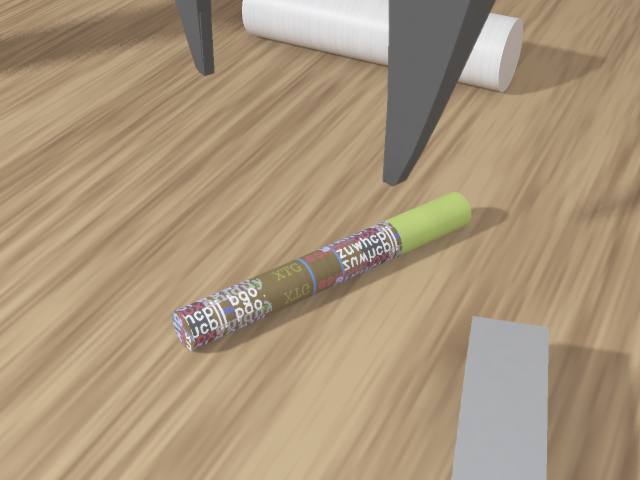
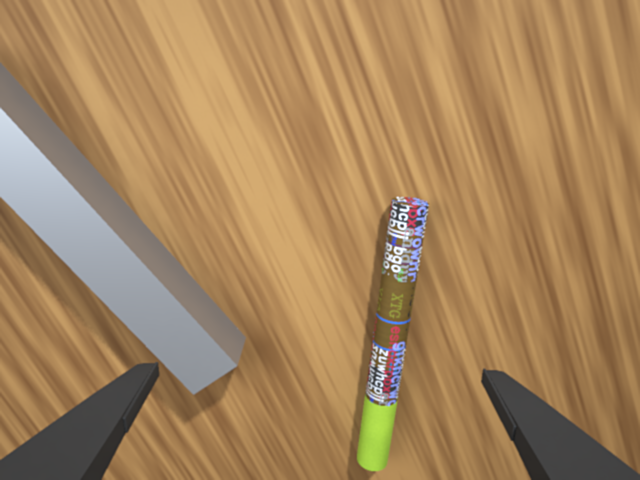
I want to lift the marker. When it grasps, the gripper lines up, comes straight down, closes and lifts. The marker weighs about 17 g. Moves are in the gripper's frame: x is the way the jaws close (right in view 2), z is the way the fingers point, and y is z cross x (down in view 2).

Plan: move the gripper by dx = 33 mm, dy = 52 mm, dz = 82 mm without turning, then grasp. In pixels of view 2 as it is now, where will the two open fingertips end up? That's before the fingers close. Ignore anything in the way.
(302, 363) and (484, 366)

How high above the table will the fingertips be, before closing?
21 mm

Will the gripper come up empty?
Yes
